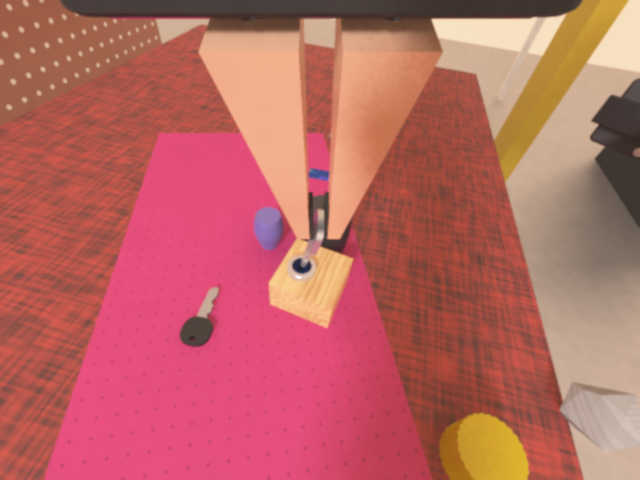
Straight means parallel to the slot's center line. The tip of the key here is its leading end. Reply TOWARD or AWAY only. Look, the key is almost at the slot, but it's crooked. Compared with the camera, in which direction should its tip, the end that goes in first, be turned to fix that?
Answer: TOWARD
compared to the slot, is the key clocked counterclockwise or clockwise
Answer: counterclockwise
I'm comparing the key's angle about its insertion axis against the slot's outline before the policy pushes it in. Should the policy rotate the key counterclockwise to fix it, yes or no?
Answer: No.
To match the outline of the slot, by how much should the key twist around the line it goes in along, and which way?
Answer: Clockwise, 23°.
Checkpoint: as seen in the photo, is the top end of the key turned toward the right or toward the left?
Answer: right
